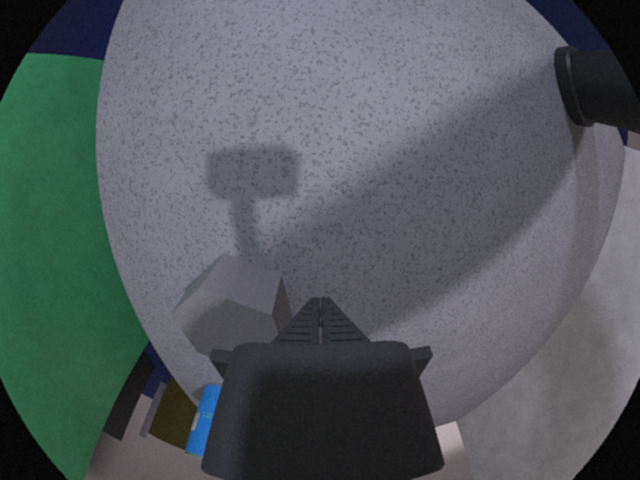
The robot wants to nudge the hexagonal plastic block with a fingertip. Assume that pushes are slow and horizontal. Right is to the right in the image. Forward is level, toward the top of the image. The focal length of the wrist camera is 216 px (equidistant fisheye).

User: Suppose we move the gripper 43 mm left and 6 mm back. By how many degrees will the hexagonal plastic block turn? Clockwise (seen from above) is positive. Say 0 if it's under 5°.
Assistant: -14

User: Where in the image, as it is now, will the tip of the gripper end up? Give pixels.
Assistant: [249, 306]

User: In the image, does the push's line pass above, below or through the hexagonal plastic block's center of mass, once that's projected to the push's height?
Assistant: Above it

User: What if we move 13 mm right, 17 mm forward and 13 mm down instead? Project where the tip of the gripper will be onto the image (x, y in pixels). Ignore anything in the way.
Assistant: [342, 264]

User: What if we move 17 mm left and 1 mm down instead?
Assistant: [290, 298]

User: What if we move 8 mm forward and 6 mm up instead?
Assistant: [320, 296]
